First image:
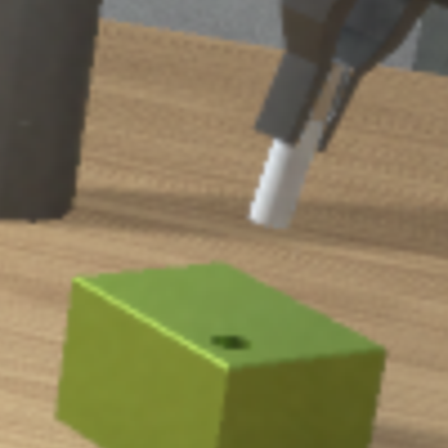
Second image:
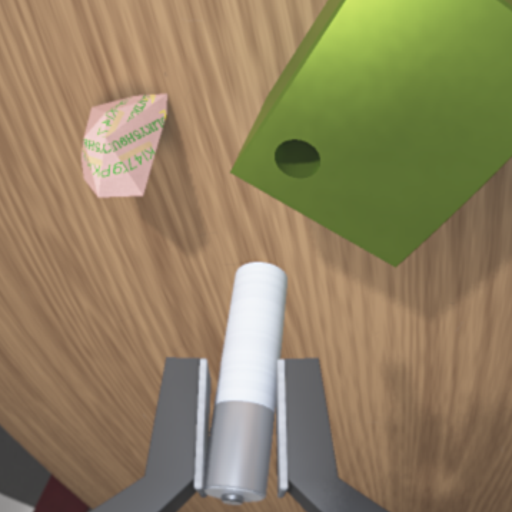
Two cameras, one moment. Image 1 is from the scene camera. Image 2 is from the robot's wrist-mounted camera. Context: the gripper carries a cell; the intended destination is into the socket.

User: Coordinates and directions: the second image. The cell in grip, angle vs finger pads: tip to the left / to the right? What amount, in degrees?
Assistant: 6 degrees right
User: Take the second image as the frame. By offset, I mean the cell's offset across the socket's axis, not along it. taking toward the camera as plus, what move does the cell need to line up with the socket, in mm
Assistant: +5.1 mm
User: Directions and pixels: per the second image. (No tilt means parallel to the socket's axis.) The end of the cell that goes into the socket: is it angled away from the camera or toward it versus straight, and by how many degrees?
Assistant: Toward the camera, 5°
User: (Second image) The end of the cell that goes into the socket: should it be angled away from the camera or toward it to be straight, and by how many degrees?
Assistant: Away from the camera, 5°
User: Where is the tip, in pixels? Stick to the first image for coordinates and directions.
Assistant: [268, 222]
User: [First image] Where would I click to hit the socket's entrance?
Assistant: [231, 342]
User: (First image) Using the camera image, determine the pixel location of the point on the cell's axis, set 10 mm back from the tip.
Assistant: [281, 185]
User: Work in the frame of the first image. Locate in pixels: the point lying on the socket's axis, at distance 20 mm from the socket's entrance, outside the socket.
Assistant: [243, 270]
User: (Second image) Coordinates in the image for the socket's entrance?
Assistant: [297, 159]
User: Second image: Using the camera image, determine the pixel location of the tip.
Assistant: [261, 276]
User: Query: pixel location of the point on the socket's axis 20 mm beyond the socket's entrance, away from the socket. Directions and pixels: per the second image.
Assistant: [279, 212]
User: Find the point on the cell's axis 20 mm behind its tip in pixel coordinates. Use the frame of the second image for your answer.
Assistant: [250, 366]
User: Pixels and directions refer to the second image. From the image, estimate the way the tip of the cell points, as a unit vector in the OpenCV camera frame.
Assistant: [0.11, -0.68, 0.72]
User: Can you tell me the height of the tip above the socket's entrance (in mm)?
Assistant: 34.3
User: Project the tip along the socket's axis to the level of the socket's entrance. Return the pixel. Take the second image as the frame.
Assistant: [295, 175]
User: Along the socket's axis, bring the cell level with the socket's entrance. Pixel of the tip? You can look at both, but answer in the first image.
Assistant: [248, 348]
